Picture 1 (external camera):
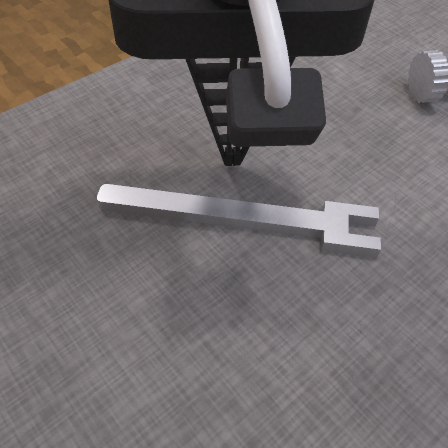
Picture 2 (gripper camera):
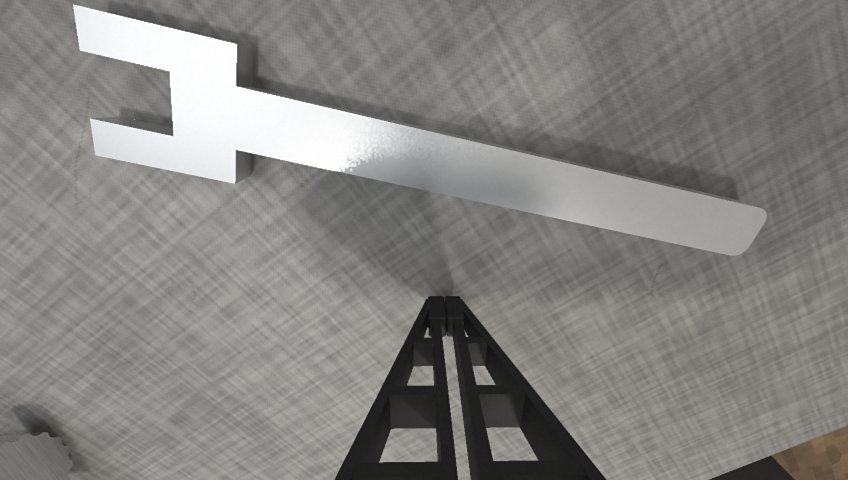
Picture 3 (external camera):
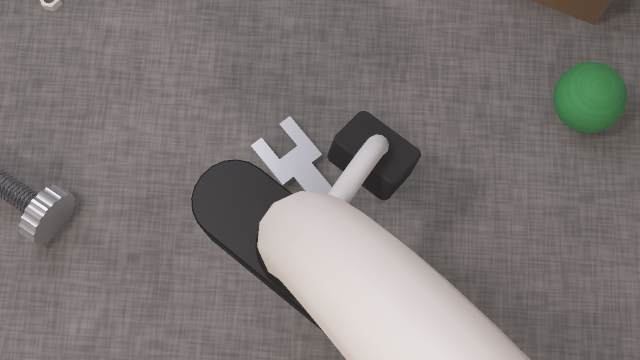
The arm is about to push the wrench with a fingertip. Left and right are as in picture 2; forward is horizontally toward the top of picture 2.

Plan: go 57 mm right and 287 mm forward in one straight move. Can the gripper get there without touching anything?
No
